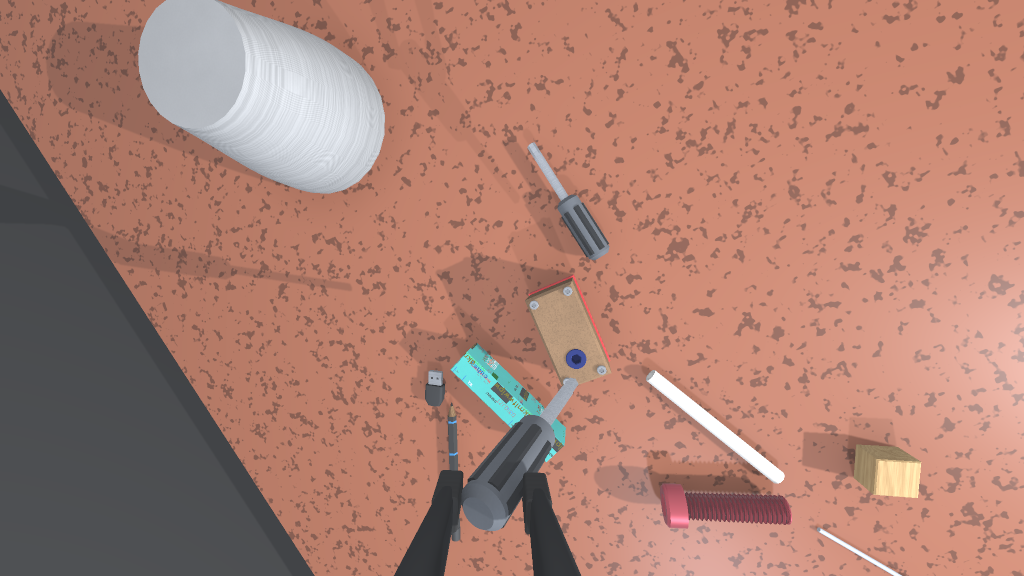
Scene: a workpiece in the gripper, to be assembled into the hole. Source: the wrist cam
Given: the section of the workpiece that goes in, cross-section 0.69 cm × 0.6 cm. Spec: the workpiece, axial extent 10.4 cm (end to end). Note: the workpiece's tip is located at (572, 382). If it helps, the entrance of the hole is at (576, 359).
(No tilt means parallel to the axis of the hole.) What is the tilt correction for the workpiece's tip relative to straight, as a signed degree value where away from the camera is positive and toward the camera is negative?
+7.3°
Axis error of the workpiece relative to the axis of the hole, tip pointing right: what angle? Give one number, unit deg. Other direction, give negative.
+16.6
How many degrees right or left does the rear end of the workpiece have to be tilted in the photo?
16.6° right.
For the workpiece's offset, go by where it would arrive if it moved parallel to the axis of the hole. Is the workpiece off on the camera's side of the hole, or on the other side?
the camera's side
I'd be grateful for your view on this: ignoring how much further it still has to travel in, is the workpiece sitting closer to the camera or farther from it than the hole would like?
closer
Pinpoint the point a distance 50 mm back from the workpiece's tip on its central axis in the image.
(539, 429)
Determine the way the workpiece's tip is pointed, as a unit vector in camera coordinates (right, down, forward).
[0.45, -0.21, 0.87]
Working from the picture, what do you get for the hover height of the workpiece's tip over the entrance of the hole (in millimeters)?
56.2 mm
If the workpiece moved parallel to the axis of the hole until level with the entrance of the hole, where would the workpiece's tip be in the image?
(574, 355)
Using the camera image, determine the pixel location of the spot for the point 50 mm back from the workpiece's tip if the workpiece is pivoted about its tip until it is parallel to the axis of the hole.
(570, 422)
